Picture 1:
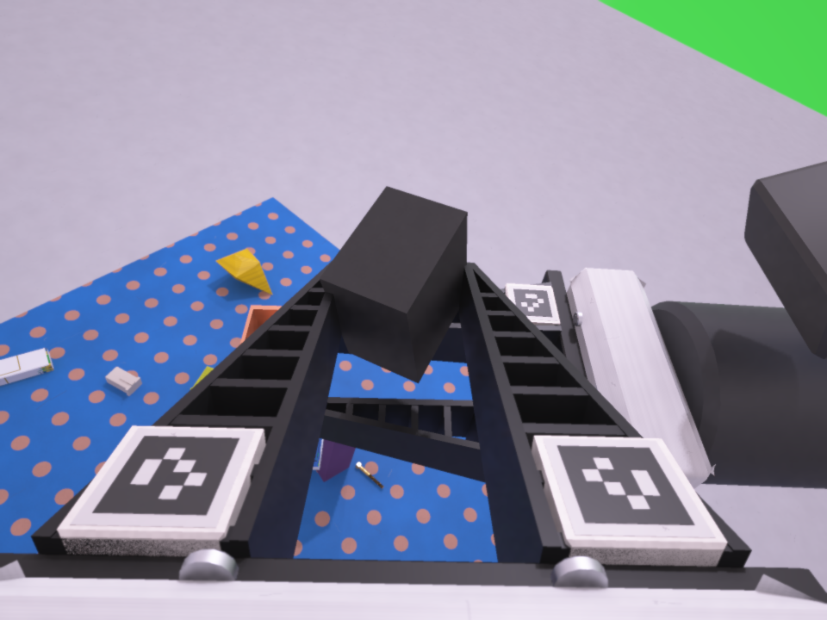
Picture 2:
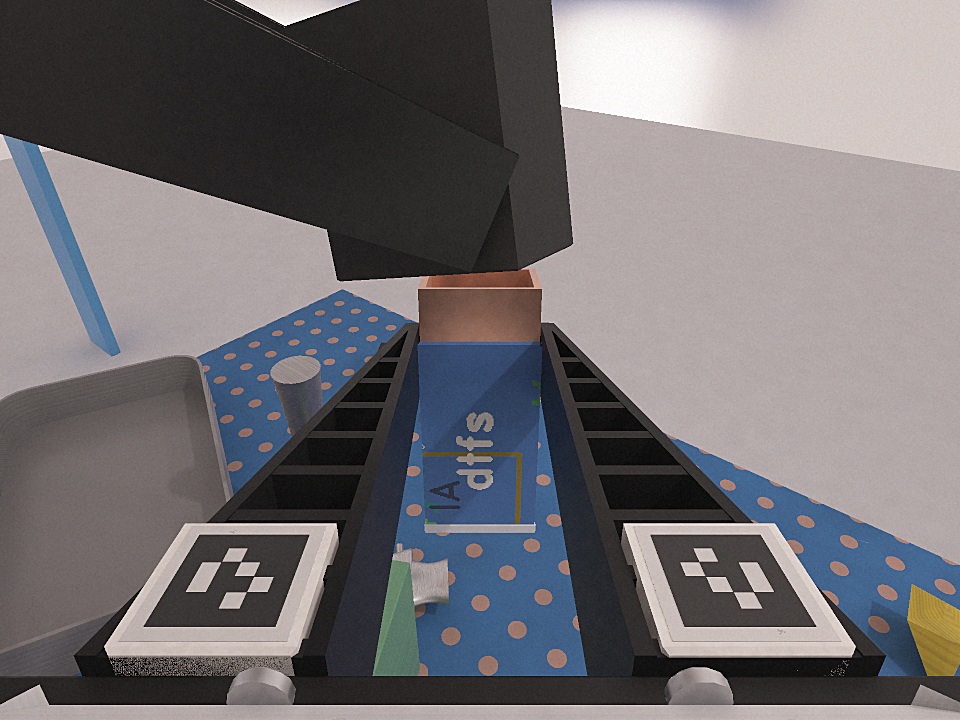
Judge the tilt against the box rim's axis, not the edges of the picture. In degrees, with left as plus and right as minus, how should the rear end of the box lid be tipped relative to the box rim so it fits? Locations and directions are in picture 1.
-8°
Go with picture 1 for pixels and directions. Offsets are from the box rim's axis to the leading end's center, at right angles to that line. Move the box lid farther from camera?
Yes
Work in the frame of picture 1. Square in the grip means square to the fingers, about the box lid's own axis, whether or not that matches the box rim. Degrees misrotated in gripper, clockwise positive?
+27°
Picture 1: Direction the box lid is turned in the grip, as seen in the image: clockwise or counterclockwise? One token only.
clockwise
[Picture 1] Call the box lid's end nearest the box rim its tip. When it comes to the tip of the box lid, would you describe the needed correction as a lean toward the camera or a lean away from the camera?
Toward
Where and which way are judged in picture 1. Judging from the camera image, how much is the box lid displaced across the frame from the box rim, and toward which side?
39 mm toward the right
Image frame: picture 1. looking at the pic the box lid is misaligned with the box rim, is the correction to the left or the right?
to the left
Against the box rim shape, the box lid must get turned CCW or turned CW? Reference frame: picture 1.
CCW
